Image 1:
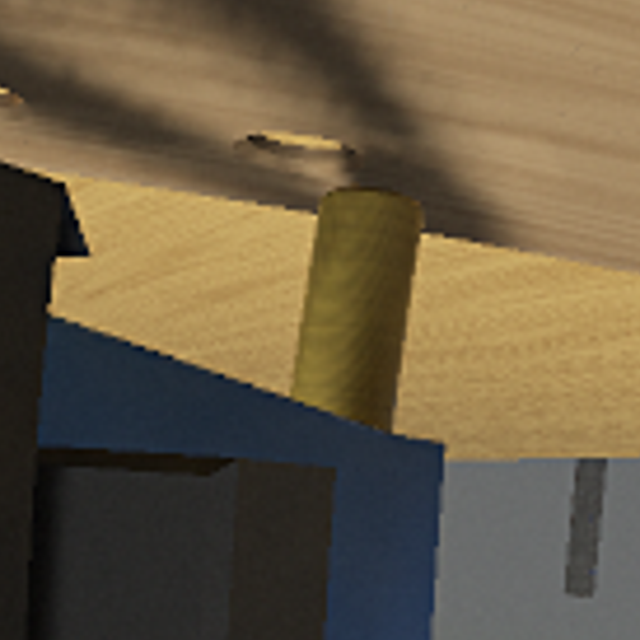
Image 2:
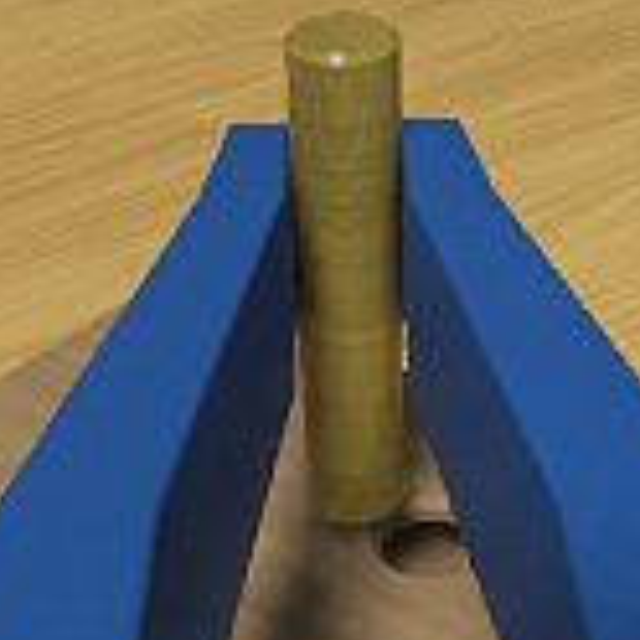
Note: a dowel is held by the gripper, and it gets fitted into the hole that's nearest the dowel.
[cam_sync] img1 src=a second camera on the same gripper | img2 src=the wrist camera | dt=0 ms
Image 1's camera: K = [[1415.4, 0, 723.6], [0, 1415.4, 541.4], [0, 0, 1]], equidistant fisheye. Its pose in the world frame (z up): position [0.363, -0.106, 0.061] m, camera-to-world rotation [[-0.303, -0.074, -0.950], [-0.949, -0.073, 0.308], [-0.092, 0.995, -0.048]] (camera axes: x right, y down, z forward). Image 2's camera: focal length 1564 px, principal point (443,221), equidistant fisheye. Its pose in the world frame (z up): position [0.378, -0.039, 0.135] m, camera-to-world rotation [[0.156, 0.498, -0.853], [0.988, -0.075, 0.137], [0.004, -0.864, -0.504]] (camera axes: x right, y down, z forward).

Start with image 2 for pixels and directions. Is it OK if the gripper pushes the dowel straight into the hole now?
No. Move the dowel 8.3 mm to the right and 2.0 mm nearer to the camera. Then push it straight in.
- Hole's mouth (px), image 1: (299,155)
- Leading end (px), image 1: (373,200)
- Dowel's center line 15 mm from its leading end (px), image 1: (351,343)
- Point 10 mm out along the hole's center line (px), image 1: (285,248)
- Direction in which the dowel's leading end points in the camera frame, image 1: [0.10, -0.99, 0.08]
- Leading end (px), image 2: (355,495)
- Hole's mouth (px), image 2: (431,535)
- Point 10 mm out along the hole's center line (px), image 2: (431,466)
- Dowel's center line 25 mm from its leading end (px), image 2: (349,312)
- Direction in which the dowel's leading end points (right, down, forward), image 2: [-0.01, 0.85, 0.53]
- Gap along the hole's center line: 4.4 mm
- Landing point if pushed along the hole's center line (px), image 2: (356,525)
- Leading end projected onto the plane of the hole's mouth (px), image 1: (379,159)
